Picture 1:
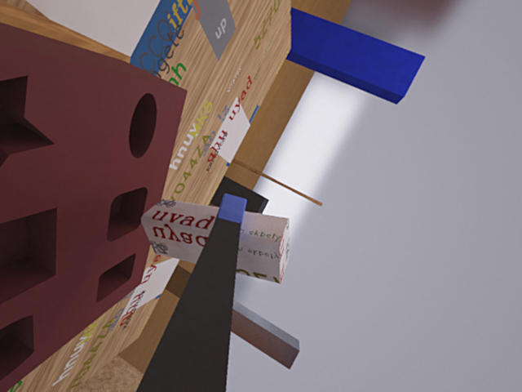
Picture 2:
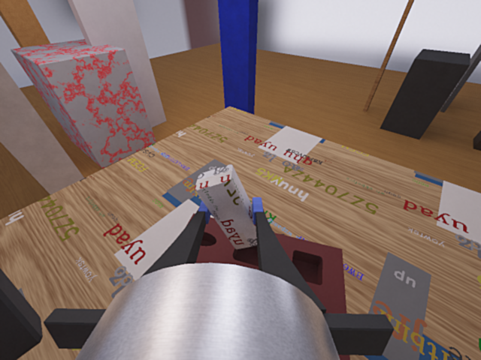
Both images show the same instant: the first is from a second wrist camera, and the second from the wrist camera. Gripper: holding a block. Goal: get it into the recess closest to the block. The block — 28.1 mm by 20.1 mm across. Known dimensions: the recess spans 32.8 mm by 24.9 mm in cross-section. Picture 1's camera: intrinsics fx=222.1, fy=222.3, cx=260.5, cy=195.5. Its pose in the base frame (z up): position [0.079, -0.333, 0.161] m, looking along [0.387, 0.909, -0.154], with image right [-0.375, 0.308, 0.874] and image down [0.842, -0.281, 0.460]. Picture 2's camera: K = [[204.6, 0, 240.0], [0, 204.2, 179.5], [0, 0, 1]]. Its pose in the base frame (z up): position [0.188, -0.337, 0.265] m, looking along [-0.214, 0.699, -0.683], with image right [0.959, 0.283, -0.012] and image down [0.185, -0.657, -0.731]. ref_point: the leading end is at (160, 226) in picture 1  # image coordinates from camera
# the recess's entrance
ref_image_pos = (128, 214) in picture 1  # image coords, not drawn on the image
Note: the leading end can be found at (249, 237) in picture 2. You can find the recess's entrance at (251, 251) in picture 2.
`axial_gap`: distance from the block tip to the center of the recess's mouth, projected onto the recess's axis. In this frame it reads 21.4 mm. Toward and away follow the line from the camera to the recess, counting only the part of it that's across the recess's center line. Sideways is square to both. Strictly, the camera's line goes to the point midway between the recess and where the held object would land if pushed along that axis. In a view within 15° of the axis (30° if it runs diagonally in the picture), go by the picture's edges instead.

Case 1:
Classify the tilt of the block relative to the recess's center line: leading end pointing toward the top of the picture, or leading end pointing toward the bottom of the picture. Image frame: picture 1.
down

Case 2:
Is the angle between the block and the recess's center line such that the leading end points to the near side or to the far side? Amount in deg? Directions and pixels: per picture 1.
far side, 15 deg

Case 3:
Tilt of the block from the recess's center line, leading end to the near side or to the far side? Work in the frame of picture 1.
far side

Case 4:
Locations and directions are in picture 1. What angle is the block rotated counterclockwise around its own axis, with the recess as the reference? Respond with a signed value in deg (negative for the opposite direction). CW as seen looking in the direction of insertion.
+15

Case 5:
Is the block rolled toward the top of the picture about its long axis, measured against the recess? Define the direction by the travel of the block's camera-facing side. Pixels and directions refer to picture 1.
no
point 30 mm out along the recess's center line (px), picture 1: (169, 238)
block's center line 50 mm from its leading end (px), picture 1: (239, 242)
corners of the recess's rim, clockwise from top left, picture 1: (112, 196), (149, 185), (140, 227), (105, 245)
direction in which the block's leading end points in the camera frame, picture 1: [-0.95, -0.12, 0.29]
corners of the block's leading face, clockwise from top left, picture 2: (235, 231), (263, 225), (264, 243), (234, 249)
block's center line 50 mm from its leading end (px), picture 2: (227, 199)
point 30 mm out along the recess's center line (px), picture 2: (251, 234)
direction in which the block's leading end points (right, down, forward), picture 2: [0.36, 0.74, 0.56]
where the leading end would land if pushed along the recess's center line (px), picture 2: (248, 249)
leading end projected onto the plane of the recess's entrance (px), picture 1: (131, 209)
